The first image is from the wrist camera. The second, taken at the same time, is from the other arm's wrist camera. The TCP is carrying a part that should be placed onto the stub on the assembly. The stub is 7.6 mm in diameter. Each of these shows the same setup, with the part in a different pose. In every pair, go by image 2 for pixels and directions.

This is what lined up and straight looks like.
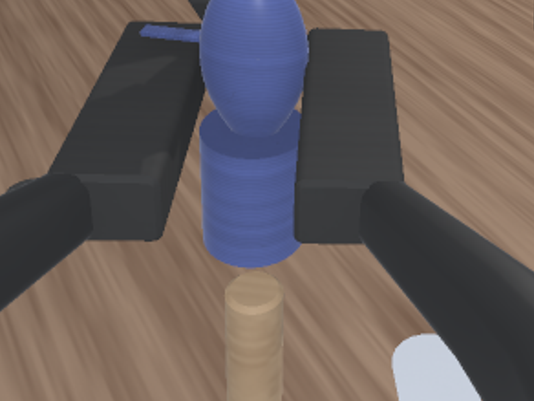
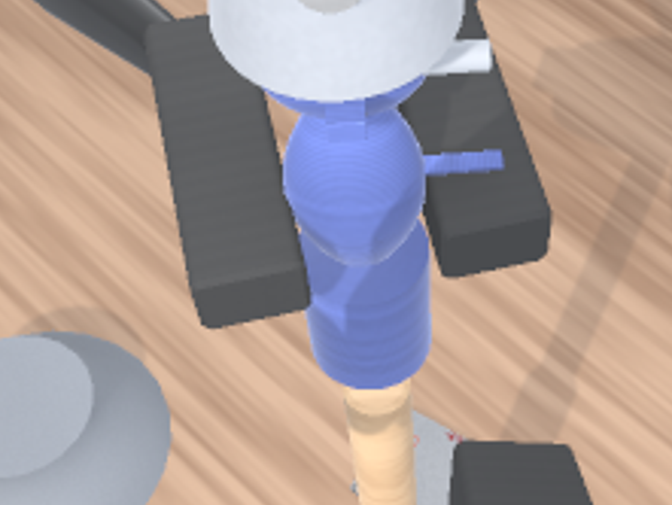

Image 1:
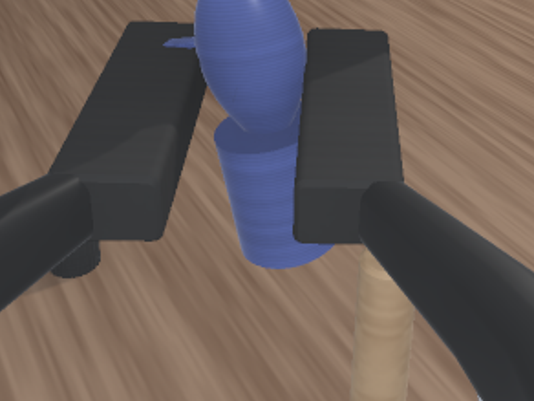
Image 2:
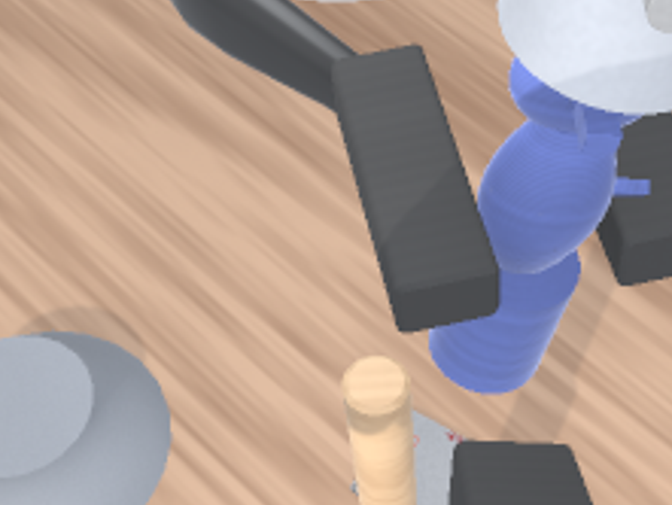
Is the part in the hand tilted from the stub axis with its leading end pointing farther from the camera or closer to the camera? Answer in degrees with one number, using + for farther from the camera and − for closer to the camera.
-2

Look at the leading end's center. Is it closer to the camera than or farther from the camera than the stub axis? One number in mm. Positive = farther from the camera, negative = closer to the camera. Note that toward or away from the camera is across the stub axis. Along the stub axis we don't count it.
+2.6

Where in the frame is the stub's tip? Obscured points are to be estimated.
x=375, y=381

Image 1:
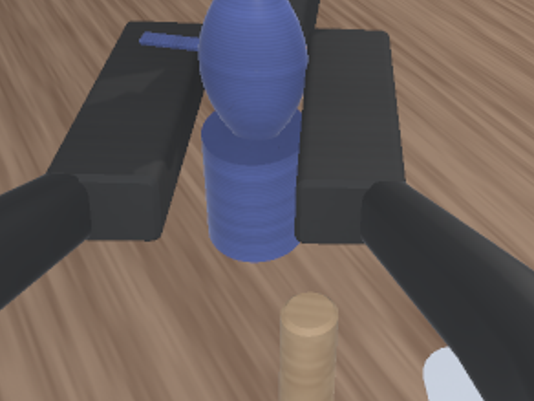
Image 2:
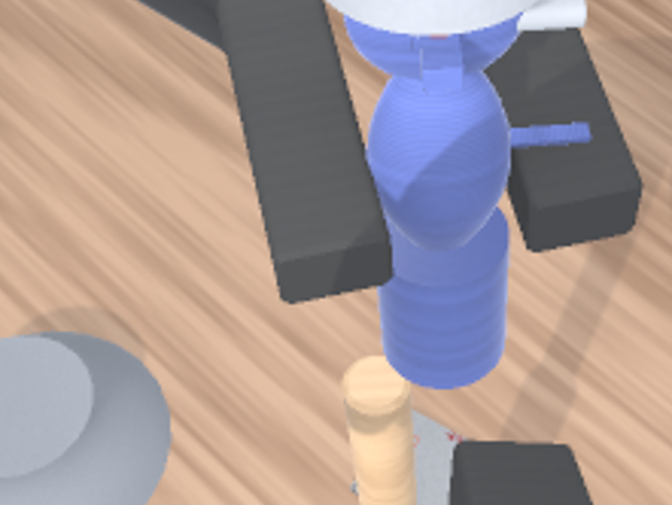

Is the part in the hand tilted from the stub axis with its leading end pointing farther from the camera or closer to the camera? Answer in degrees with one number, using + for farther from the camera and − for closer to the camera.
-6

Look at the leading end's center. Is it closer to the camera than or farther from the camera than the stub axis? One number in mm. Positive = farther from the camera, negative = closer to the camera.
-2.0

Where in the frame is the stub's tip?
x=375, y=381

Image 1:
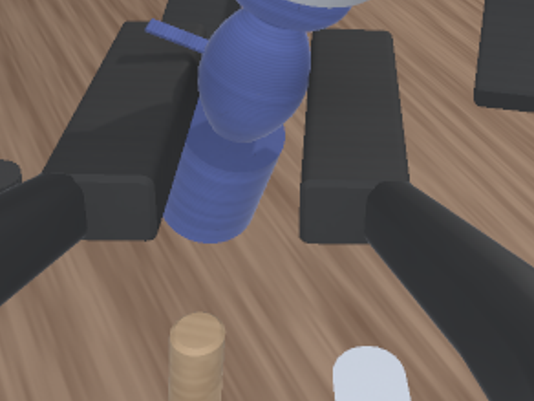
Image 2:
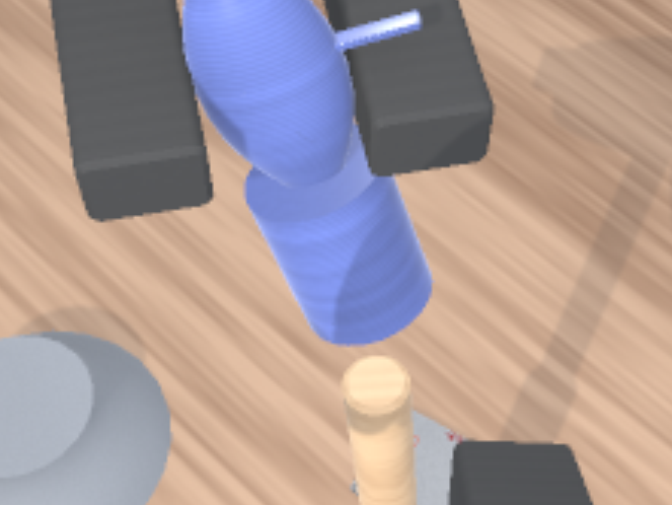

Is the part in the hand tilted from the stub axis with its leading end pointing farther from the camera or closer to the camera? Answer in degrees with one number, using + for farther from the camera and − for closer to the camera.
-13

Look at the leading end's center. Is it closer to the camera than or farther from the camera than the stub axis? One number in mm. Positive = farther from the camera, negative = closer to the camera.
-2.8

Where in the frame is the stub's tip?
x=375, y=381

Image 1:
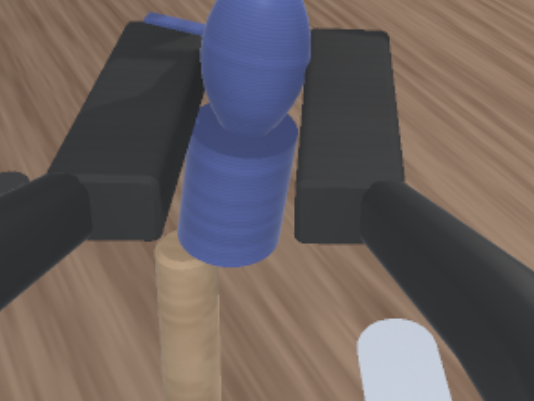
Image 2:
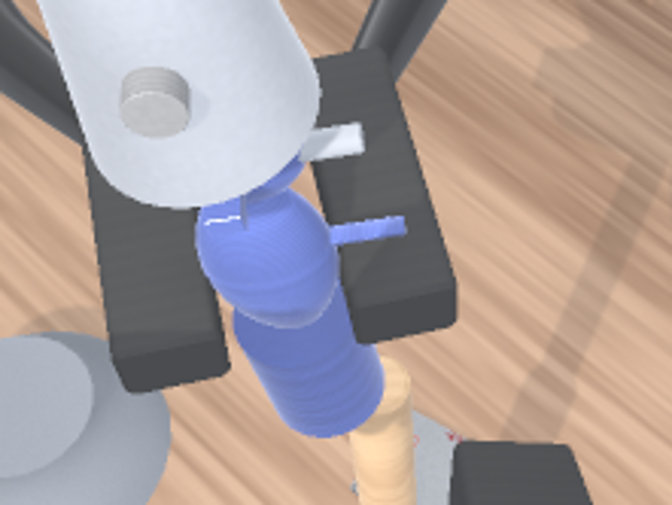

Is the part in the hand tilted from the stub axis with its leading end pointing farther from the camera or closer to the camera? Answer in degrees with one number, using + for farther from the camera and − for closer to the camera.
0

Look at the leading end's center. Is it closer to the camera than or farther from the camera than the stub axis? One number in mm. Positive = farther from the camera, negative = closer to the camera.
-0.7

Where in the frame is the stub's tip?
x=375, y=381

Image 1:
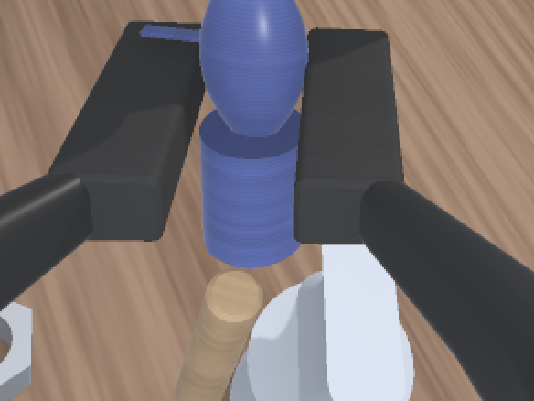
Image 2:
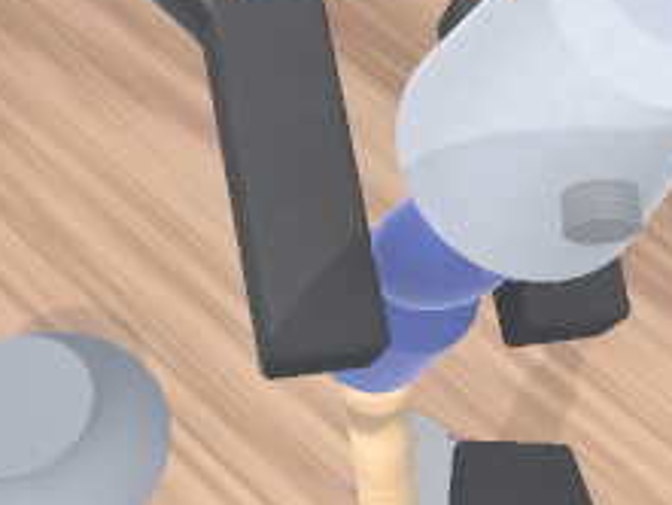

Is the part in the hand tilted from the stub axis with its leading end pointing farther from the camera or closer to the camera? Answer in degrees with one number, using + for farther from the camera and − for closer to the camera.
+18

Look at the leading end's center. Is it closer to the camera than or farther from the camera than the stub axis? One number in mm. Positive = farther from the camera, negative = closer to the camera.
-1.6

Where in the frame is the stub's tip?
x=375, y=381
